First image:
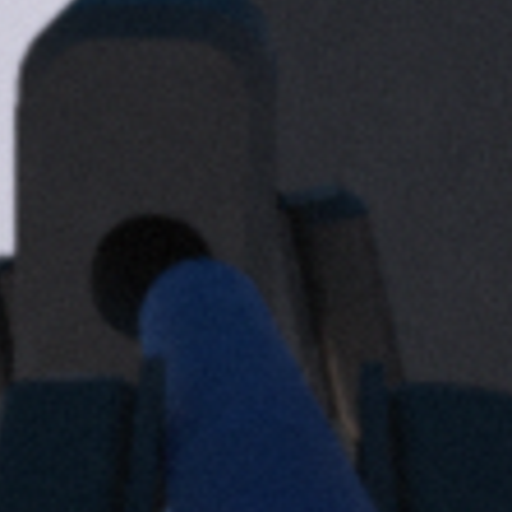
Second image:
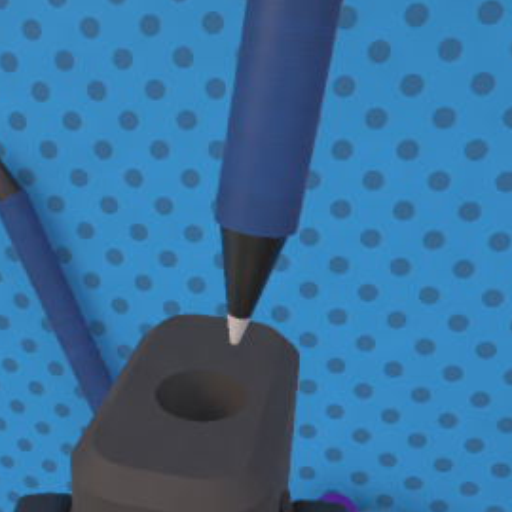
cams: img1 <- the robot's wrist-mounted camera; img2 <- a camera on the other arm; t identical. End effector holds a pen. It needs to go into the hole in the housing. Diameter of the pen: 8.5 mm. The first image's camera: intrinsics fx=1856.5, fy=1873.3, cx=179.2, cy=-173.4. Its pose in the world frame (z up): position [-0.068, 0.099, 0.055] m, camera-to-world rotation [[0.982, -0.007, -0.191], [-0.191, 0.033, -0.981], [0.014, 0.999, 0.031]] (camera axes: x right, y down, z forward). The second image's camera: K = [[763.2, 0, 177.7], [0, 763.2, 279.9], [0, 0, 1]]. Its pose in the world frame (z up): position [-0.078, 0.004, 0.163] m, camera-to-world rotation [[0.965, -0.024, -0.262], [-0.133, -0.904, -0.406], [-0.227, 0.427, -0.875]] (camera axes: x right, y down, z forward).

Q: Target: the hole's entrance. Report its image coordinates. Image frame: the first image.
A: [153, 278]
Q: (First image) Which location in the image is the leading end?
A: [191, 288]
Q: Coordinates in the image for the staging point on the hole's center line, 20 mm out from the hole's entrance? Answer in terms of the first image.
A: [135, 354]
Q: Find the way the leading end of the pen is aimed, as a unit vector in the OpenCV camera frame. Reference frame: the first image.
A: [-0.05, 0.07, 1.00]
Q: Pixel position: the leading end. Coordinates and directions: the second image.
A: [234, 342]
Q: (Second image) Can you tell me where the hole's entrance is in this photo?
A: [201, 394]
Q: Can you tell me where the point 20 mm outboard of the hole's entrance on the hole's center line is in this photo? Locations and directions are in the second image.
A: [206, 224]
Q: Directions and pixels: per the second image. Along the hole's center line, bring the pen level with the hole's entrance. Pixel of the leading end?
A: [231, 394]
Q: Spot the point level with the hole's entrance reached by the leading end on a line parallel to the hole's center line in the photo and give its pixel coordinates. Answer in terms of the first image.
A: [195, 266]
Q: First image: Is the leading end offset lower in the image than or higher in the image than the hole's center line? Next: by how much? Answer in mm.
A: higher, 0.9 mm
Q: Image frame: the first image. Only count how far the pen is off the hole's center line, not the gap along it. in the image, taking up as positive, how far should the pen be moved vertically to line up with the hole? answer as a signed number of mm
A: -0.9 mm
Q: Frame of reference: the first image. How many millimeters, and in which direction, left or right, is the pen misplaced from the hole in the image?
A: 3.2 mm, right
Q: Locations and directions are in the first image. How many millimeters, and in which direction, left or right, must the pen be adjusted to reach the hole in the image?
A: 3.2 mm, left
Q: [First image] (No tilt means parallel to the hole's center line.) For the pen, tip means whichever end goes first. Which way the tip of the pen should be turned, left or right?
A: It should be turned to the right.
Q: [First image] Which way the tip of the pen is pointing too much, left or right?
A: It points too much to the left.
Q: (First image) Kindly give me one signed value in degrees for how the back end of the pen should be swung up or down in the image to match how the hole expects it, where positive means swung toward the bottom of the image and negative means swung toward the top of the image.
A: +4.8°
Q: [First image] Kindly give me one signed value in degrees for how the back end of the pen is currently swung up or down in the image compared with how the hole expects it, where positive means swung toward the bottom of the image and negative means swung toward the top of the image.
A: -4.8°
